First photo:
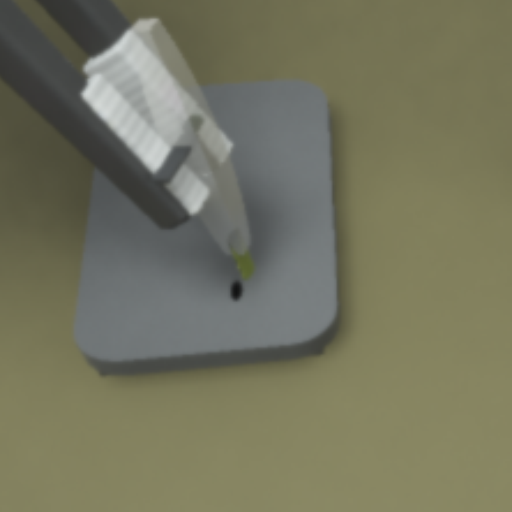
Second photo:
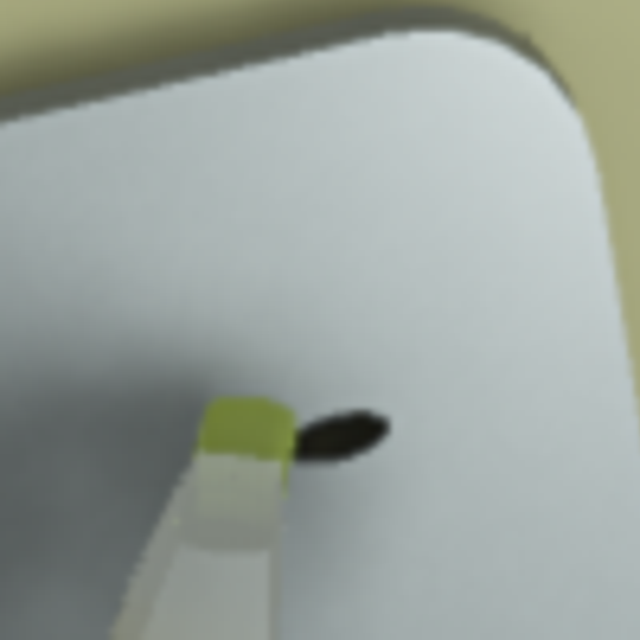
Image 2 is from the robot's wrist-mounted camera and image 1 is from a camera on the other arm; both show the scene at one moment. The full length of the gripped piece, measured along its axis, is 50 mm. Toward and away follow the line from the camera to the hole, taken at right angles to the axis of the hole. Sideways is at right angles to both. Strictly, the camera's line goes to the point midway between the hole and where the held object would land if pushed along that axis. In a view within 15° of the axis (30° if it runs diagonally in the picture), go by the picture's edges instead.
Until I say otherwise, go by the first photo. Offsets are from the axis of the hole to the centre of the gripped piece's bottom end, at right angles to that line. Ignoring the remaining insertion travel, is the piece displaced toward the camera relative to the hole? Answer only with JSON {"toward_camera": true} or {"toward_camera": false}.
{"toward_camera": false}
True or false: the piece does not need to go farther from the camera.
True
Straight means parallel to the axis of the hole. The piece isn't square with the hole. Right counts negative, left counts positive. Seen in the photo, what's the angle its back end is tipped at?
6°
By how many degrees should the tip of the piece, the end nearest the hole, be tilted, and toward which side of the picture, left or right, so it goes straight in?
6° to the left
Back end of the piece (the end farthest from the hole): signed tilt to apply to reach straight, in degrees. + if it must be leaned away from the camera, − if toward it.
-10°
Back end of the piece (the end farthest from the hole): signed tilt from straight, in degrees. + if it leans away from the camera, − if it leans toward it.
10°
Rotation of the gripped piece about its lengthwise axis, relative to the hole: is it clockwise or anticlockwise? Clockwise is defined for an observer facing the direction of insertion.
clockwise
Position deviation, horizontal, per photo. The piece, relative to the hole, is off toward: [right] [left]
Right
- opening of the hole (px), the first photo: (236, 290)
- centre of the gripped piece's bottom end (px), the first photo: (249, 273)
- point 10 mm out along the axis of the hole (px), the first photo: (224, 252)
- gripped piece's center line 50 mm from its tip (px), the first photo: (144, 26)
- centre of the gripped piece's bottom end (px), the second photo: (252, 411)
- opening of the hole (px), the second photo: (338, 437)
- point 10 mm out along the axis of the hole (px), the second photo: (341, 543)
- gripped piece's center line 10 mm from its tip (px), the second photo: (221, 551)
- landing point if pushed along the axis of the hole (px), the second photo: (252, 407)
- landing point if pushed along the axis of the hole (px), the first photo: (249, 275)
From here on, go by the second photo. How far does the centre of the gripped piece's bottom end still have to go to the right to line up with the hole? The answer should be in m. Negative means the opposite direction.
+0.0042
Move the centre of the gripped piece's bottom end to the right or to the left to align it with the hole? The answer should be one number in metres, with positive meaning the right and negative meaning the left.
+0.0042
